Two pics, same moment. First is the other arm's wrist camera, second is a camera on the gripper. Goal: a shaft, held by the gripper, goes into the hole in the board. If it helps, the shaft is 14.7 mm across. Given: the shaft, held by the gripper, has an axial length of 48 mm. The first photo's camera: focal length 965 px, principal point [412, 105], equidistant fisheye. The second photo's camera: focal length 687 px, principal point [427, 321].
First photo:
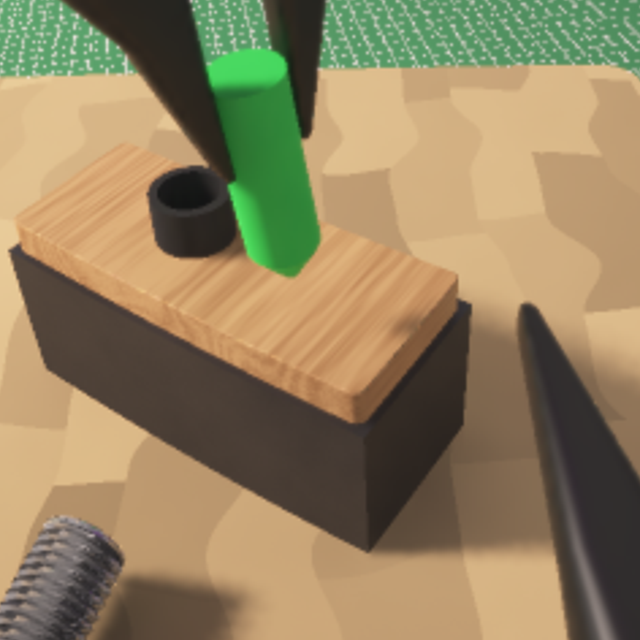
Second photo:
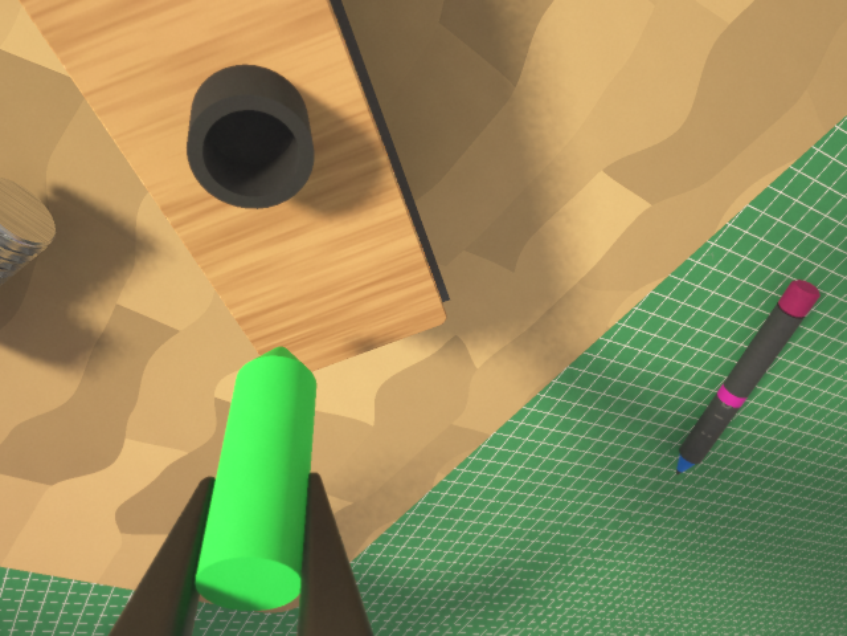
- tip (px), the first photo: [291, 273]
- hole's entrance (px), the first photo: [189, 190]
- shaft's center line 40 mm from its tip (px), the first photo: [252, 110]
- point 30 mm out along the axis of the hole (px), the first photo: [173, 75]
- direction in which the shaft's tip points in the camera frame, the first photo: [0.09, 0.80, 0.59]
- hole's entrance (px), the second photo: [251, 155]
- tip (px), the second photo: [281, 352]
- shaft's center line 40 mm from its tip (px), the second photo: [256, 535]
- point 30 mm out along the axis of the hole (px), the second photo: [254, 265]
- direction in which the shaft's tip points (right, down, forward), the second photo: [-0.07, -0.65, 0.76]
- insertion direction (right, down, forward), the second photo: [-0.20, -0.64, 0.74]
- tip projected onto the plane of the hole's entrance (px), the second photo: [280, 343]
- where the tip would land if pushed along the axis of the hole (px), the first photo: [292, 282]

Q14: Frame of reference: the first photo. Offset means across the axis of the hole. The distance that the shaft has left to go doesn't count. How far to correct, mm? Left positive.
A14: 19.5 mm

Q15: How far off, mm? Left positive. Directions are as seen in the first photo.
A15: -19.5 mm

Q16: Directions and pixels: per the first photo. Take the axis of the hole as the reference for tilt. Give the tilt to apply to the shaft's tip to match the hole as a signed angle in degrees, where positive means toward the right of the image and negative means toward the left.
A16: -7°

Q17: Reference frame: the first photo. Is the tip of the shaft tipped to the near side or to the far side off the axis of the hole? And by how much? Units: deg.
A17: far side, 4°

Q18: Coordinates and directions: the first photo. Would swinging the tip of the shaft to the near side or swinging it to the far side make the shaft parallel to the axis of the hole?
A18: near side

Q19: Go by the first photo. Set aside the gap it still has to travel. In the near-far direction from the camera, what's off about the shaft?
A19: It's too near the camera.

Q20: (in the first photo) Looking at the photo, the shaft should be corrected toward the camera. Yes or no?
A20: No
